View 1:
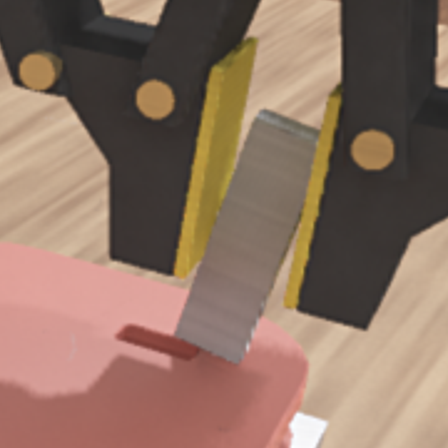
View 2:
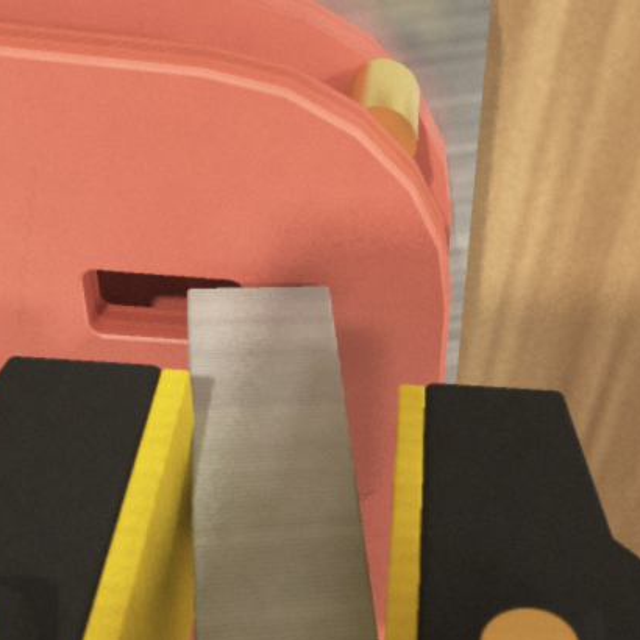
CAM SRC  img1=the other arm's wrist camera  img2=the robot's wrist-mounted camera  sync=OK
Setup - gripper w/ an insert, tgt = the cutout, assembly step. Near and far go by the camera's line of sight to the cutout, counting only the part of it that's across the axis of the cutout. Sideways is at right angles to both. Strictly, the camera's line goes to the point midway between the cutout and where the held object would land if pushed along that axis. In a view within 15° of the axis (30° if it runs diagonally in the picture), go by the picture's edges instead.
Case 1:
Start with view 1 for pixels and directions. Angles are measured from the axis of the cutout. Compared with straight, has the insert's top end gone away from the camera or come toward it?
Toward
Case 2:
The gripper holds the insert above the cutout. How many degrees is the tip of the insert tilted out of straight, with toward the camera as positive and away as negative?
-6°
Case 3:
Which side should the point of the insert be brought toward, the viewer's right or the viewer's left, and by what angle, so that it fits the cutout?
The viewer's right, 8°
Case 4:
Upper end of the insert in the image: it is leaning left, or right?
right
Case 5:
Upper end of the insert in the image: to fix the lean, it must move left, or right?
left
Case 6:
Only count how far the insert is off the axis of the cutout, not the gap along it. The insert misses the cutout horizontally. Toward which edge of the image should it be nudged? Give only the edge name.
left
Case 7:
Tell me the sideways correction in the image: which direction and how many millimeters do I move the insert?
Left, 6.8 mm
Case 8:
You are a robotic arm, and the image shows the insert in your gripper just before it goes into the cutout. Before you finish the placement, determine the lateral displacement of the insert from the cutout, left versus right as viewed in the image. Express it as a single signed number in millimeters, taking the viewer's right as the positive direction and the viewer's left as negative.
+6.8 mm
